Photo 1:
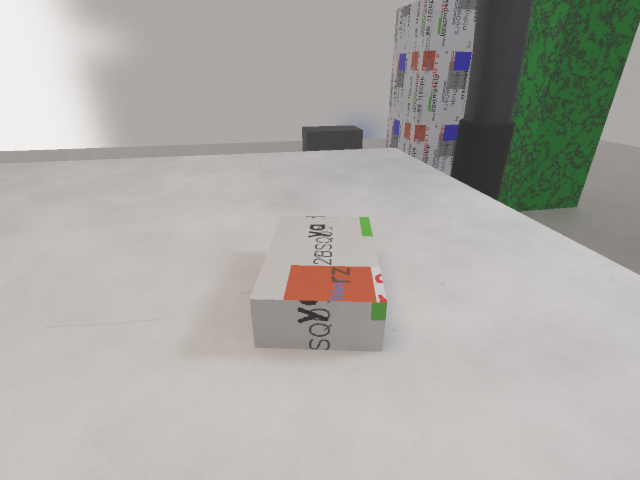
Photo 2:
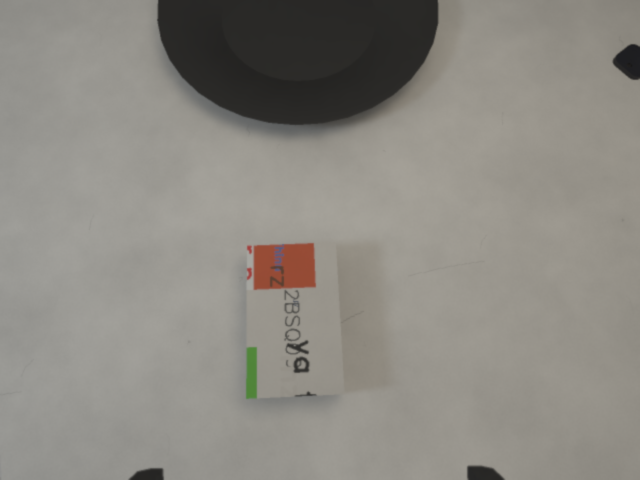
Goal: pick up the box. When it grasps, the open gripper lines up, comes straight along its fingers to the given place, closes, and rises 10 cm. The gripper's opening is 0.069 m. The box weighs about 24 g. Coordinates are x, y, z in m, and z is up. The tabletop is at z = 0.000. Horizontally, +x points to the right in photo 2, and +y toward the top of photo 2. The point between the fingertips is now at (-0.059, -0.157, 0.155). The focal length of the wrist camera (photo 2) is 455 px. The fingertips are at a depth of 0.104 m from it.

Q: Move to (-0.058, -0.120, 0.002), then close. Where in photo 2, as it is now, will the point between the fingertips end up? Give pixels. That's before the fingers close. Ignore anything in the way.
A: (318, 352)

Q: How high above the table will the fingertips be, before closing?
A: 0.002 m

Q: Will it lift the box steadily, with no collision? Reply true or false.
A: false
